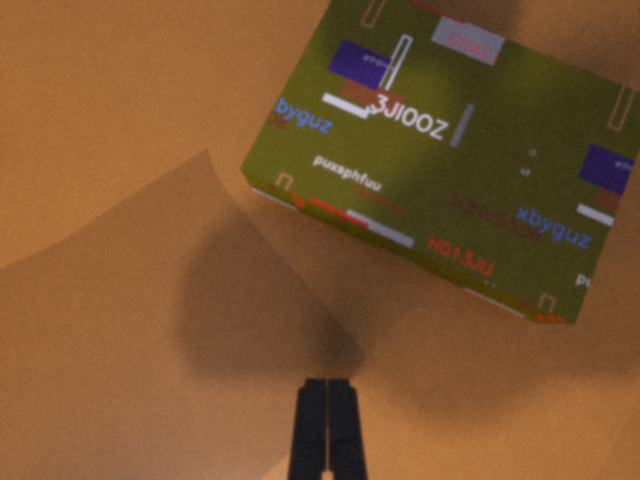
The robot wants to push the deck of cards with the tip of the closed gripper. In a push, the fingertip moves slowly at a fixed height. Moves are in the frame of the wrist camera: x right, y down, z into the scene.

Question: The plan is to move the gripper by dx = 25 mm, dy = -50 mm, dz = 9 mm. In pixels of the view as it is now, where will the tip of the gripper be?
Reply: (418, 197)

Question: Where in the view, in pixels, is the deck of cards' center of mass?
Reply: (440, 147)

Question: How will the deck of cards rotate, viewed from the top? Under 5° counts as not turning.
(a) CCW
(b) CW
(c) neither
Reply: c
